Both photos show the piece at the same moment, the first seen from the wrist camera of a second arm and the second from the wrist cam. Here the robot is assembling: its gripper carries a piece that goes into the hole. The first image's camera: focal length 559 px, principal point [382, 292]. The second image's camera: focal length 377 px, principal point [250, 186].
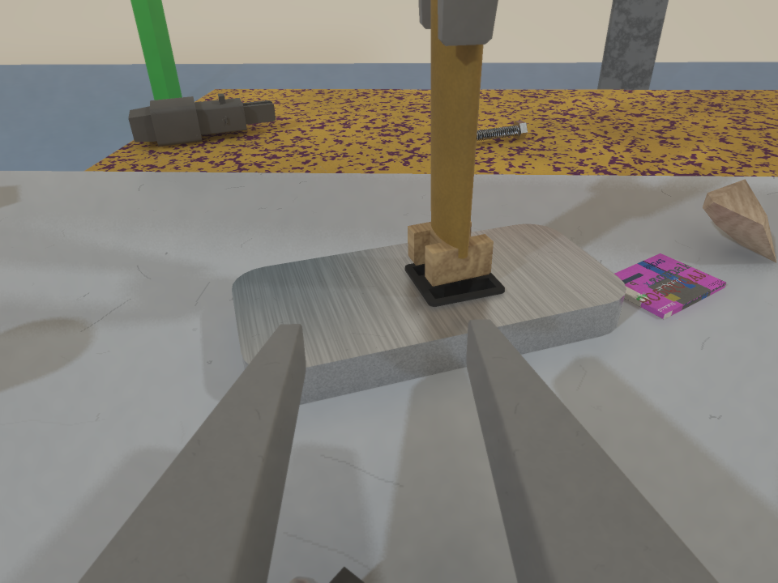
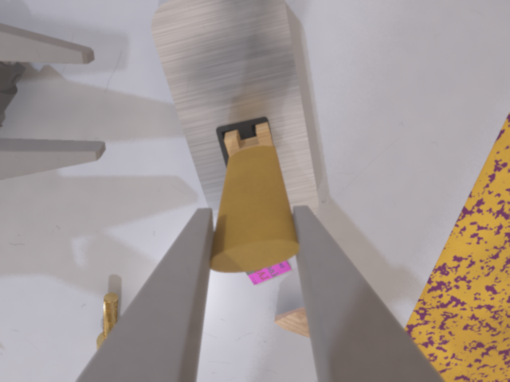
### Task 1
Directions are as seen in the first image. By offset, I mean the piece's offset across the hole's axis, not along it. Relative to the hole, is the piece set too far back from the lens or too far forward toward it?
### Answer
Too far back from the lens, 2 mm.
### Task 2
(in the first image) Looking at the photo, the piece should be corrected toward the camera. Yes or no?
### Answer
Yes
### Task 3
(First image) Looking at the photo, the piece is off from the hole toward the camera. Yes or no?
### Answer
No
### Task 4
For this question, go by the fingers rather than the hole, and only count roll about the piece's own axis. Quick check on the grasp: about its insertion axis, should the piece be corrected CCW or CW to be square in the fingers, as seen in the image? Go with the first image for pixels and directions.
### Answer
CW
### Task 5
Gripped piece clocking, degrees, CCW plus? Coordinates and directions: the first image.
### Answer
+14°
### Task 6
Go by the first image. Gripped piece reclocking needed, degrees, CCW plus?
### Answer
-14°
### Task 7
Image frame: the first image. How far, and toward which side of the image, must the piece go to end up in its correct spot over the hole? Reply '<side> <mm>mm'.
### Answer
right 2mm
